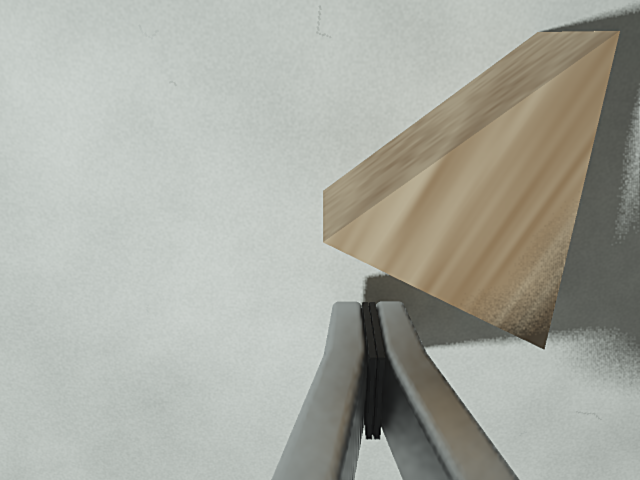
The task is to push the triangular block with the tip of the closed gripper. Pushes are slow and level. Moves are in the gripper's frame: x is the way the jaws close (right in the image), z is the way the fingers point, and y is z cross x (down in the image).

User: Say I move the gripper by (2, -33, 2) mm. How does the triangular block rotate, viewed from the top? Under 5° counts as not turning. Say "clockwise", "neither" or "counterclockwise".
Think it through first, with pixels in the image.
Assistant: The push goes from (367, 339) to (384, 198).
In the image, it goes mostly up.
The center of mass is at (466, 193). Projected to the push's height, it's at (459, 185).
The push's line passes left of the center of mass.
Pushing up, left of the center of mass, turns it clockwise.
Answer: clockwise

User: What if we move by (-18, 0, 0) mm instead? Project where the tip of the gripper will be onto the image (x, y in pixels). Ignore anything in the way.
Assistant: (286, 339)
